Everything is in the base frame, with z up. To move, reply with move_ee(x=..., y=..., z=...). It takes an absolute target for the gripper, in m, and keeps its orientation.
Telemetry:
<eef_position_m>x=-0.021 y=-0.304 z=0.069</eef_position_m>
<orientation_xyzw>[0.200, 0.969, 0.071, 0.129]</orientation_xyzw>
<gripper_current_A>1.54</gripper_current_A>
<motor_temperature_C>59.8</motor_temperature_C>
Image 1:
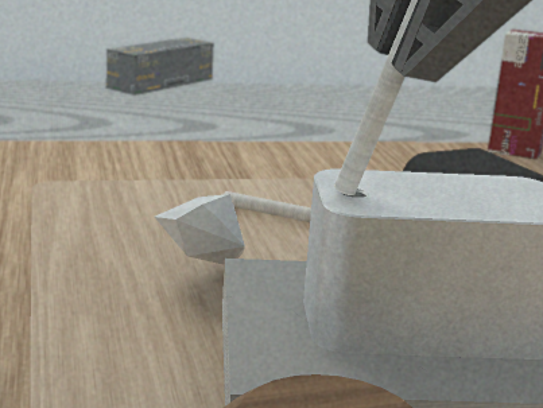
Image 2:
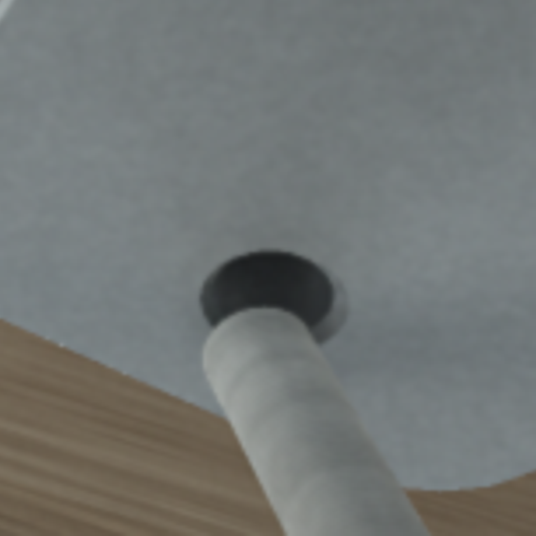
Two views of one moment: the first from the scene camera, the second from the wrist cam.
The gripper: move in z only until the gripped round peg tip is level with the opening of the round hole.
move_ee(x=-0.021, y=-0.304, z=0.068)
